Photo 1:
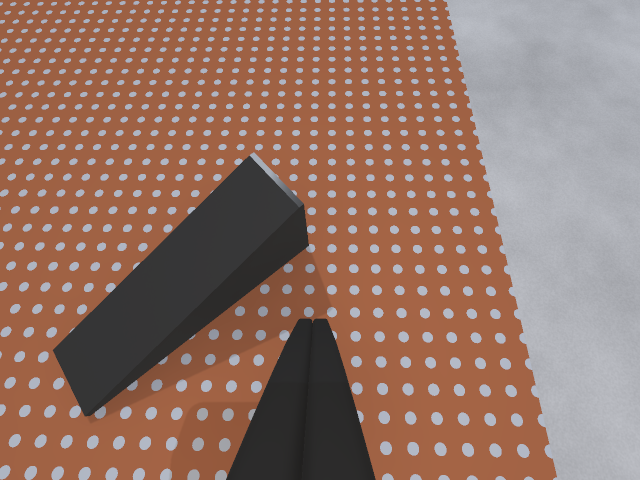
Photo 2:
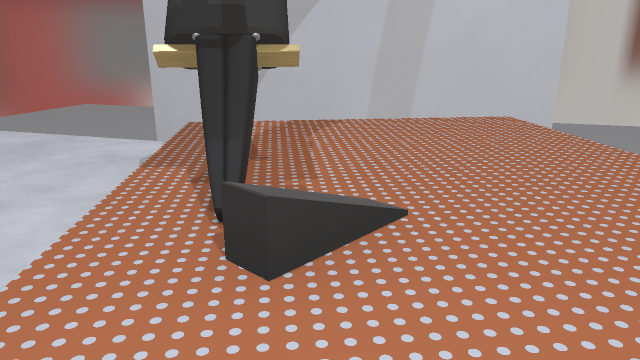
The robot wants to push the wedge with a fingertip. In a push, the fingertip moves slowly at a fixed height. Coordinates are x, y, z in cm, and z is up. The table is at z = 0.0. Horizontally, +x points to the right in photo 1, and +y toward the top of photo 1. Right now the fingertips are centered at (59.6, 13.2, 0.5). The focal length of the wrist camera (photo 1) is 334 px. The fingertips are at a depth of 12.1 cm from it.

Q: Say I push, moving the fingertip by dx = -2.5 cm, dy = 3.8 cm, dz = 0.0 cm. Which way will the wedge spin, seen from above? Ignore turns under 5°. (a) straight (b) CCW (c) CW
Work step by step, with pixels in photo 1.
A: The push goes from (313, 336) to (253, 241).
In photo 1, it goes mostly up.
The center of mass is at (211, 263). Projected to the push's height, it's at (216, 269).
The push's line passes right of the center of mass.
Pushing up, right of the center of mass, turns it counterclockwise.
Answer: b

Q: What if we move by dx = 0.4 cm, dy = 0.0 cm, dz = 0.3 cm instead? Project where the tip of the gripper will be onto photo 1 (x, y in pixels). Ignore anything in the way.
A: (324, 334)
